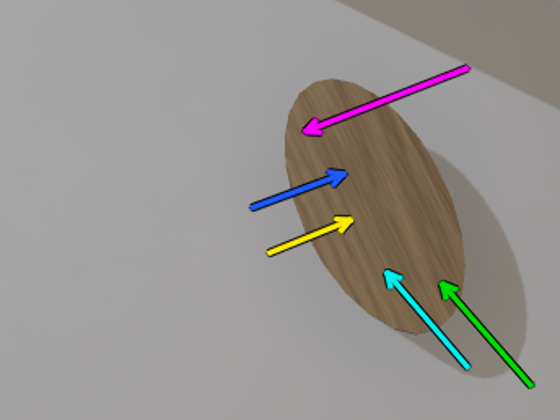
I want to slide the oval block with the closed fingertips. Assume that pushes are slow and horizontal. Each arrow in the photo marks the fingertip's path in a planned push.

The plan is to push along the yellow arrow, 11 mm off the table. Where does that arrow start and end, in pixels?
From [269, 253] to [350, 220]

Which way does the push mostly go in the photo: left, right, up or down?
right

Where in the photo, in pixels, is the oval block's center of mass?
[375, 208]

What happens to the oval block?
It slides along with almost no turn.
